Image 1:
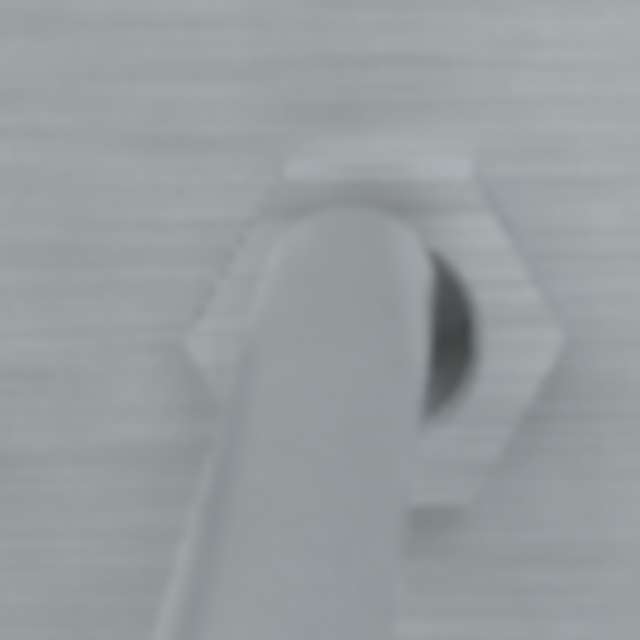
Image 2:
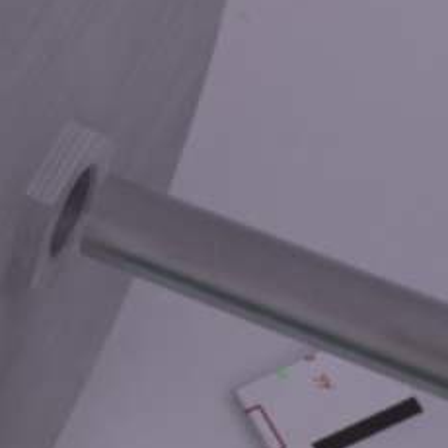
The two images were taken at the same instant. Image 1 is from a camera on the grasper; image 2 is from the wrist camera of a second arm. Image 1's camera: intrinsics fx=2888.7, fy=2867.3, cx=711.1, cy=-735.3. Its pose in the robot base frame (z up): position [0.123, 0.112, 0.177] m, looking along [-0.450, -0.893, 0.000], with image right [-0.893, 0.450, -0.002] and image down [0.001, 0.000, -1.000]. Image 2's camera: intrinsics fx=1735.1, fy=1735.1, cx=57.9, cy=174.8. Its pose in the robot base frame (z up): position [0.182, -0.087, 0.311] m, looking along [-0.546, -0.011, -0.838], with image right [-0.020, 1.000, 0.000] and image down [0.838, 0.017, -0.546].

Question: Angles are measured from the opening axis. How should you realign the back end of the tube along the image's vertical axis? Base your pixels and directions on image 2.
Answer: Tilt it down

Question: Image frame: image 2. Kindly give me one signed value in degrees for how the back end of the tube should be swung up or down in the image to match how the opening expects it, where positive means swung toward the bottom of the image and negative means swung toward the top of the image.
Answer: +2°

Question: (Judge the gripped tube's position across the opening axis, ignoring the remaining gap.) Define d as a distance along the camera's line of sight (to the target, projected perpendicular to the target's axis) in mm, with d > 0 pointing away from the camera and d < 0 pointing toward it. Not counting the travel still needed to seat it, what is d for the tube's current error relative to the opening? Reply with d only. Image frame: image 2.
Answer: -5.2

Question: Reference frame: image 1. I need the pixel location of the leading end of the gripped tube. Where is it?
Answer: (349, 292)

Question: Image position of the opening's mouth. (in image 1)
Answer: (375, 341)

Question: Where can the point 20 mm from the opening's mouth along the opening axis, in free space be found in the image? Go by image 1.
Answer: (345, 454)

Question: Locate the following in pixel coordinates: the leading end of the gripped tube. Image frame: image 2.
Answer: (98, 213)

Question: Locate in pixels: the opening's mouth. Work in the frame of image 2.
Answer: (73, 213)

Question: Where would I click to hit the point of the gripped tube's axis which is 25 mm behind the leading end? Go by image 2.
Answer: (263, 279)

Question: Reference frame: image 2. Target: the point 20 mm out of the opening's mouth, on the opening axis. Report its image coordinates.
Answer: (200, 267)

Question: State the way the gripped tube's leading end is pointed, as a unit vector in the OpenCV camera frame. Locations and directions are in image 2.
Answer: [-0.91, -0.35, 0.23]

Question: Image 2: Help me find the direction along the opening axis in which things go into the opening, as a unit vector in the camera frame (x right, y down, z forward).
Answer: [-0.89, -0.38, 0.25]

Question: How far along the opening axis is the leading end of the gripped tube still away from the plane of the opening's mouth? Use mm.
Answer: 4.5 mm

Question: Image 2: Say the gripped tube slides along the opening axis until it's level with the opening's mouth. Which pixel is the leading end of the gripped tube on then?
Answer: (69, 201)

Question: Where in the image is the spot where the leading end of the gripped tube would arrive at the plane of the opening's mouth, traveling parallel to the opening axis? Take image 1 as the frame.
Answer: (355, 270)

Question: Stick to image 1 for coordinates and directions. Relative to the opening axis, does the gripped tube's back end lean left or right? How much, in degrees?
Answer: right, 2°

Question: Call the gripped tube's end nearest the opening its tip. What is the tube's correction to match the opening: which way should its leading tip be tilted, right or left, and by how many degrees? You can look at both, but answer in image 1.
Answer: Right, 2 degrees
